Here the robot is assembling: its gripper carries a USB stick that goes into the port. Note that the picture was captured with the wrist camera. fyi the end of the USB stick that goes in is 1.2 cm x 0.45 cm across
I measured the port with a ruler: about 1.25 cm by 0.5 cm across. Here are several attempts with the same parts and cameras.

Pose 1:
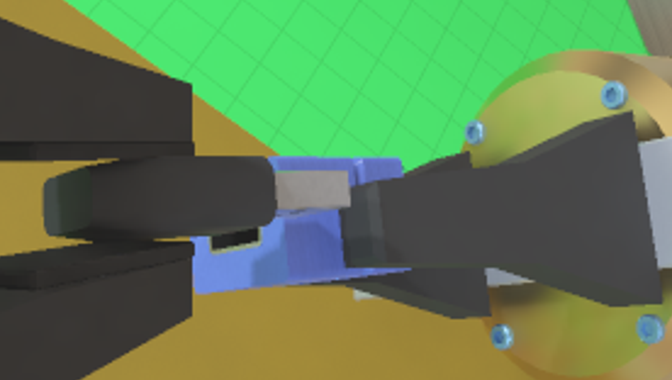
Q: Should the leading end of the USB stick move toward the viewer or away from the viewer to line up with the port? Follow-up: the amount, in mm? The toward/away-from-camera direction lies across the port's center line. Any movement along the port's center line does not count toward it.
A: Away, 21 mm
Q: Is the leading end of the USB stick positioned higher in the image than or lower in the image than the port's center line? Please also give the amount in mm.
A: Higher, 4 mm
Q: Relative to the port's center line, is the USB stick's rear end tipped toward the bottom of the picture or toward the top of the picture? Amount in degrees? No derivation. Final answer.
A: 0°
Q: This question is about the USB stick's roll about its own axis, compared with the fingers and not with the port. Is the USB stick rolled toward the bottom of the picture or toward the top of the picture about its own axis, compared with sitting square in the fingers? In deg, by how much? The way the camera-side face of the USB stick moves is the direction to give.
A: Up, 10°
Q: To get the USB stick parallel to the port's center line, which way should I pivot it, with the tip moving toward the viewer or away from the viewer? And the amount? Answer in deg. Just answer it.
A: 0°
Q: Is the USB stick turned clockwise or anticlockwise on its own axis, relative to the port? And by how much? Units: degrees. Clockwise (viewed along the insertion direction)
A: Clockwise, 1°
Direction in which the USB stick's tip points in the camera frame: [0.77, 0.03, 0.64]

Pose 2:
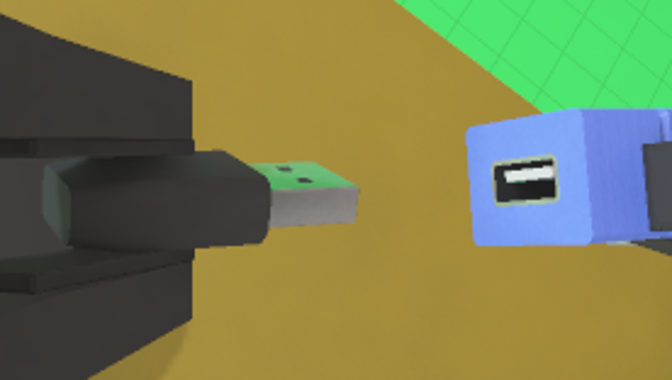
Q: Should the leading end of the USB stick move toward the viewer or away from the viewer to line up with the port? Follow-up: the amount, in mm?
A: Toward, 4 mm
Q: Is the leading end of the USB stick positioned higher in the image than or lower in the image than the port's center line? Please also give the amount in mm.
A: 0 mm
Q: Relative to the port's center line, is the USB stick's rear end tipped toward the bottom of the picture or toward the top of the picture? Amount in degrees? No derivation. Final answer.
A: 0°
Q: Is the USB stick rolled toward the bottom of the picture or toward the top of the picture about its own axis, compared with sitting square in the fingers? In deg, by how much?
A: Down, 14°
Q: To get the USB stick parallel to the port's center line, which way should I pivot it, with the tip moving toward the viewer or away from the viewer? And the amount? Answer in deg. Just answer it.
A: 0°
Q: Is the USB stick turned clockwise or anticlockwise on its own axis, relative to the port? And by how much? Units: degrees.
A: Clockwise, 19°
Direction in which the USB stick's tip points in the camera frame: [0.87, 0.00, 0.50]

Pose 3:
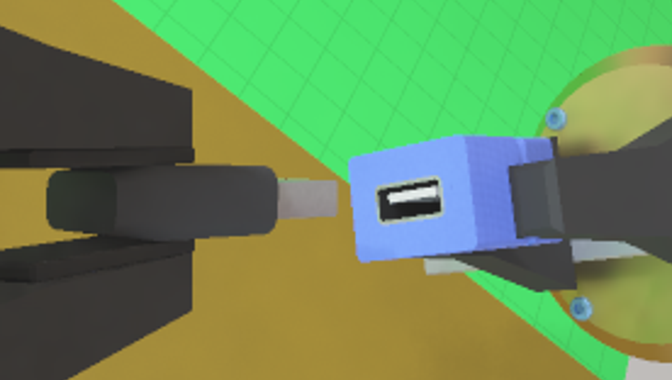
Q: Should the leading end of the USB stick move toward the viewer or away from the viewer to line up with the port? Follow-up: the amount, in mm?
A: Away, 6 mm
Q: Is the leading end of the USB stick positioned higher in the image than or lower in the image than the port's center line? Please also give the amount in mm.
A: Higher, 1 mm
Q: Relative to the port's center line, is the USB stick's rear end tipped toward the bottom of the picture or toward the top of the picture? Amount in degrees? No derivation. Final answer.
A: 0°
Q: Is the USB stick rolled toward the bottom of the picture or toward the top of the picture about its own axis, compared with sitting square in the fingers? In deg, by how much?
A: 0°
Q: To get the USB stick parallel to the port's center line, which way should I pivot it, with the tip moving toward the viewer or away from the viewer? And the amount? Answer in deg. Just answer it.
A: Toward, 4°
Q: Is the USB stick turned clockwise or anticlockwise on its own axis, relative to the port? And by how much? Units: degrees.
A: Clockwise, 9°
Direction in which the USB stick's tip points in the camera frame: [0.65, 0.05, 0.76]

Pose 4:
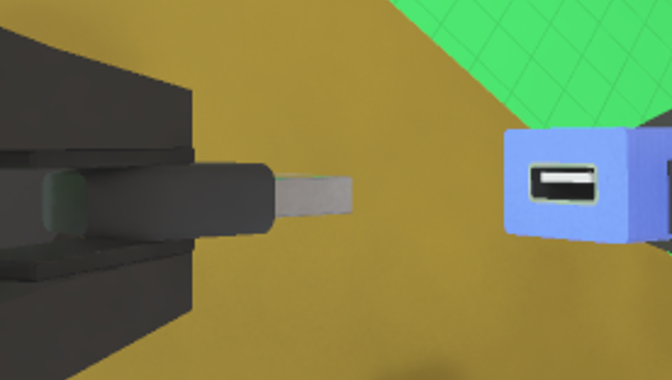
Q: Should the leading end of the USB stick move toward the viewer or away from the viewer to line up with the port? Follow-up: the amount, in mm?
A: 0 mm
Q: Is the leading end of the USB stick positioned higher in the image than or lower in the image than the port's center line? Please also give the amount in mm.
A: 0 mm
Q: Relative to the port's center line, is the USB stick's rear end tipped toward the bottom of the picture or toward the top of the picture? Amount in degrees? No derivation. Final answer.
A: 0°
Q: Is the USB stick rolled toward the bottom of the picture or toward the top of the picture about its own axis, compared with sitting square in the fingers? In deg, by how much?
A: 0°
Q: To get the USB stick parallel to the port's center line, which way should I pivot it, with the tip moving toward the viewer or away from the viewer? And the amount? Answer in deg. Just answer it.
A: 0°
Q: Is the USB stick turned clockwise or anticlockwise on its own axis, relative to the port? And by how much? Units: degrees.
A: 0°
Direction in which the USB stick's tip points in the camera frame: [0.79, 0.02, 0.61]

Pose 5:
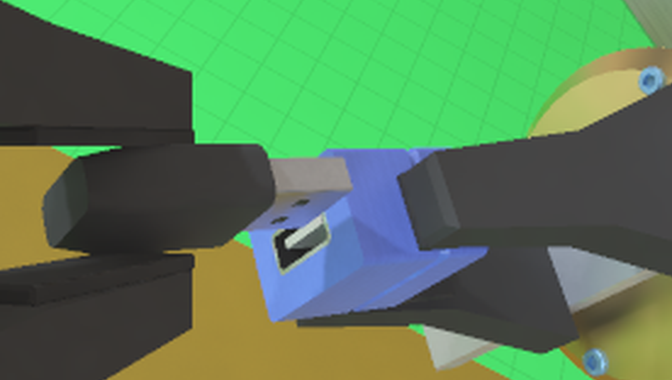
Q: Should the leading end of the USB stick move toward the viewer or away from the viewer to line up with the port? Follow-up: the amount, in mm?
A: Away, 13 mm
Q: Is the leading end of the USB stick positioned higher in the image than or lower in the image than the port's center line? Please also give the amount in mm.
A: Higher, 6 mm
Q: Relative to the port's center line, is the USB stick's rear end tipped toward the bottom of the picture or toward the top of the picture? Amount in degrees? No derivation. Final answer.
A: 0°
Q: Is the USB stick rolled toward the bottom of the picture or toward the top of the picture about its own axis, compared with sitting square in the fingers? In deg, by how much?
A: Up, 26°
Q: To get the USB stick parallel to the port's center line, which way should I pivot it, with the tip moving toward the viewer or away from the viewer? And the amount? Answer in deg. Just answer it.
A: 0°
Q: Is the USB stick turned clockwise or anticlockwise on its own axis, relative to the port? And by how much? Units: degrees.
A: 0°
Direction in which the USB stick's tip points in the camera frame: [0.79, 0.02, 0.62]

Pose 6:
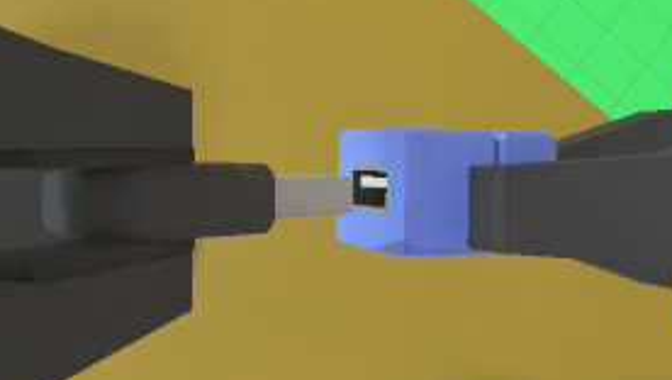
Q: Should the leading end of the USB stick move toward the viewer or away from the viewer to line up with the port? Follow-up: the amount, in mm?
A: Away, 12 mm
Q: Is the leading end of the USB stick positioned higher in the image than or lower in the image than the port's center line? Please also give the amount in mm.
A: Lower, 1 mm
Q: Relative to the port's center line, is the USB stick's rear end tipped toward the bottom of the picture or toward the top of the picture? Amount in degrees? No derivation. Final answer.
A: Down, 2°
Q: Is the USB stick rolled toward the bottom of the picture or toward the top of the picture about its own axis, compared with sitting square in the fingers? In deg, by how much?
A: 0°
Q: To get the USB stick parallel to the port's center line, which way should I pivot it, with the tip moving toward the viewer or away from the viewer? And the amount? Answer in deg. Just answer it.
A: Toward, 16°
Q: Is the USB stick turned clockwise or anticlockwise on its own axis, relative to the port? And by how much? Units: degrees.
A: 0°
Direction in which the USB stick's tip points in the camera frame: [0.79, 0.02, 0.61]

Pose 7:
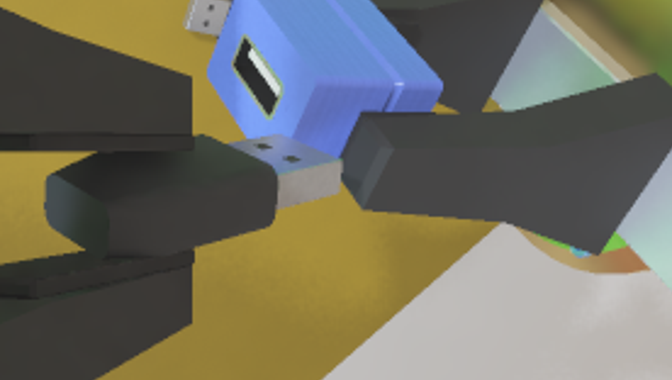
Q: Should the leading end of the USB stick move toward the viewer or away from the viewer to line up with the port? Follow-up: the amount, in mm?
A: Away, 15 mm
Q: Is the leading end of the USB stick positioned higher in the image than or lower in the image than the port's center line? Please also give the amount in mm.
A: Lower, 11 mm
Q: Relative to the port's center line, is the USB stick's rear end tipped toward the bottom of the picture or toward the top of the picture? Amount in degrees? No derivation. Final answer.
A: Down, 8°
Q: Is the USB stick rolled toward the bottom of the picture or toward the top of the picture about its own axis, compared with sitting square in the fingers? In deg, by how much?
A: Down, 17°
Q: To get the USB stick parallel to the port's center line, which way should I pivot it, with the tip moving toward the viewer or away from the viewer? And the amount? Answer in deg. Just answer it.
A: Toward, 8°
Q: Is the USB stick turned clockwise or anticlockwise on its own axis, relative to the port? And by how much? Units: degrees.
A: Anticlockwise, 21°
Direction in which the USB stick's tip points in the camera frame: [0.69, -0.13, 0.71]
